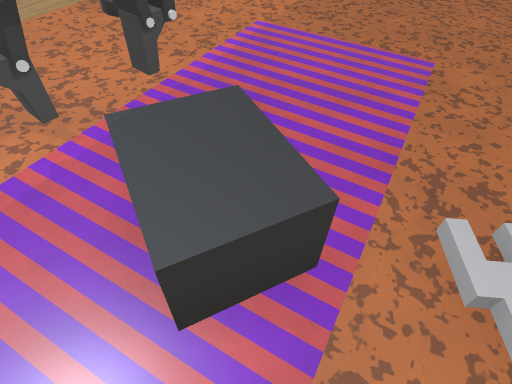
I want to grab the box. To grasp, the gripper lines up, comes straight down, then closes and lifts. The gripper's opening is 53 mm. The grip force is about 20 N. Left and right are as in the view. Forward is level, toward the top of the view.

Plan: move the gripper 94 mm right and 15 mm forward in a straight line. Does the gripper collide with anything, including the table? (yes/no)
no
